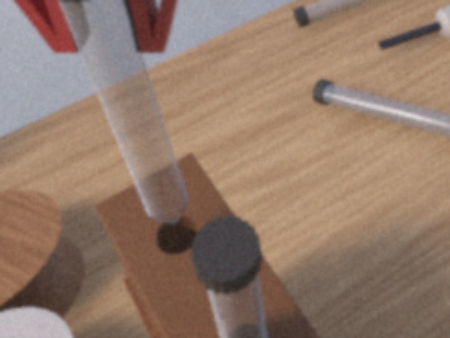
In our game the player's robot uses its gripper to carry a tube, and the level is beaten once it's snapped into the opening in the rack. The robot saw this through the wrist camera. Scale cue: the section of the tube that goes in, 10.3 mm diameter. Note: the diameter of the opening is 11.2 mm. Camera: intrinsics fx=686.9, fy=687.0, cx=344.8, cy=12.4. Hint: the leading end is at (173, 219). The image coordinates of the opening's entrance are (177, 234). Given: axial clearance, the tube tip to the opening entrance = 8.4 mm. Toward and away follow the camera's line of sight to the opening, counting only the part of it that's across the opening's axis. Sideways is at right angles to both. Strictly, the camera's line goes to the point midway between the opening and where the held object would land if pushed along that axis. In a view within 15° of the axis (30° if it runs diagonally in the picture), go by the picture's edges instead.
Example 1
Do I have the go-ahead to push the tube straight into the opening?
Yes. It's lined up and straight, so guide it straight in.
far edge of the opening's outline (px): (171, 217)
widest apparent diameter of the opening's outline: 44 px
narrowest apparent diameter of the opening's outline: 37 px
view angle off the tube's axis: 31 degrees
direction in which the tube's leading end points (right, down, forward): [0.00, 0.70, 0.71]
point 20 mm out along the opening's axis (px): (164, 195)
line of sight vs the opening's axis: 30 degrees
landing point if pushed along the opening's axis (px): (178, 235)
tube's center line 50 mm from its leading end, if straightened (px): (136, 98)
